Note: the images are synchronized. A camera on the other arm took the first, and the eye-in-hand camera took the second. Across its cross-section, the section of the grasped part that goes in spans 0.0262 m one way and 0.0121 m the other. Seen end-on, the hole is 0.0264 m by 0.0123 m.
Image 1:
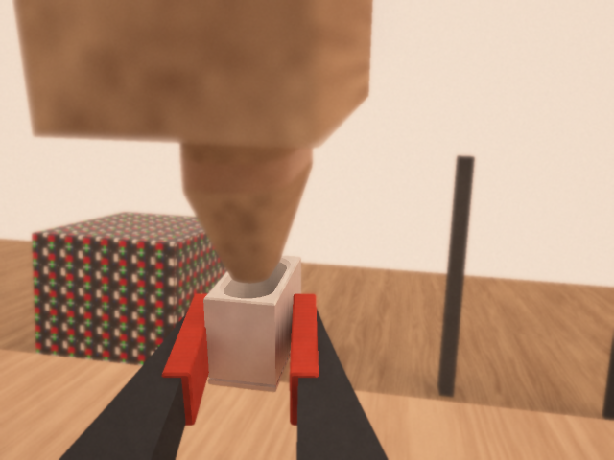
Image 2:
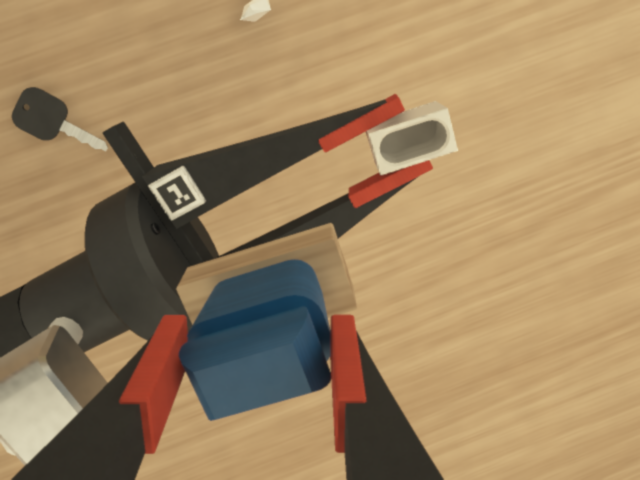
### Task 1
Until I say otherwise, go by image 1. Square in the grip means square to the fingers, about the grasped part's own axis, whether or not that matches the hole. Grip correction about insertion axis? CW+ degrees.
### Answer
+18°
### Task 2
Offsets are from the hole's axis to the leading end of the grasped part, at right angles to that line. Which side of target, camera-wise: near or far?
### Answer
Near.
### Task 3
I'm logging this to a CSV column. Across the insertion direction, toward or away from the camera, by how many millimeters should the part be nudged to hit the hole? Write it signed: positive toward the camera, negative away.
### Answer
-63.2
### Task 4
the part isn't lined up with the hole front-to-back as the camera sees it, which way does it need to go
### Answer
back, away from the camera
